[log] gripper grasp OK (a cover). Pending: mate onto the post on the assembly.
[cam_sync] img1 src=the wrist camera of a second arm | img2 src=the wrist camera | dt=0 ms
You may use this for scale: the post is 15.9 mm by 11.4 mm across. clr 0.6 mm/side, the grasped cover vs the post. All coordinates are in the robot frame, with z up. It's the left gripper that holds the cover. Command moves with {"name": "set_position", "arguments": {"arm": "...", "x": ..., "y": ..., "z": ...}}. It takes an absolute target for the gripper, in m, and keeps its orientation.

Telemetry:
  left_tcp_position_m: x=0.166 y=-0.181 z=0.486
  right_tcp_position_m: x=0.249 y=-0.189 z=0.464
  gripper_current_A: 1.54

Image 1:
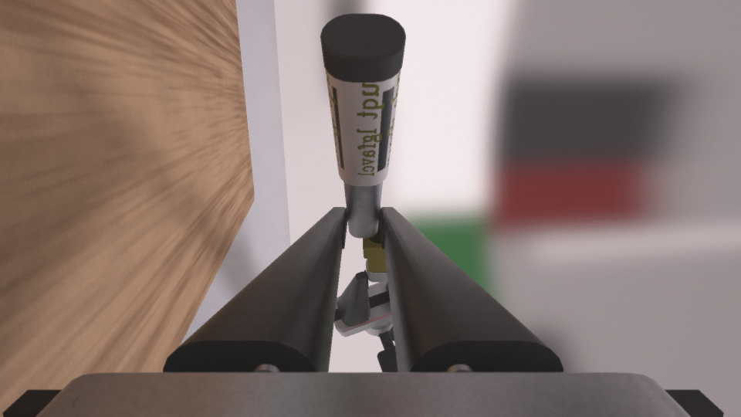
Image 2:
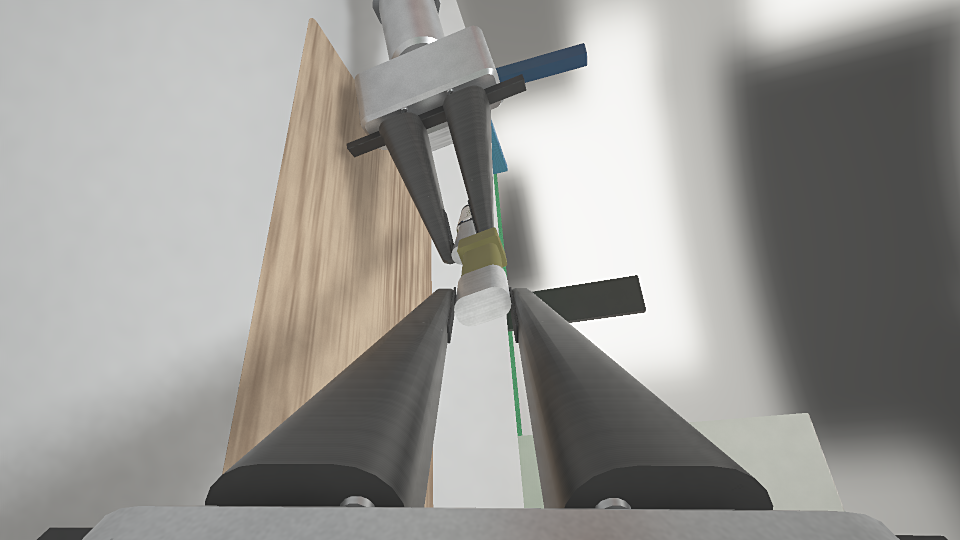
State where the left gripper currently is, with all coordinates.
x=0.166 y=-0.181 z=0.486
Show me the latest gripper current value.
1.54 A
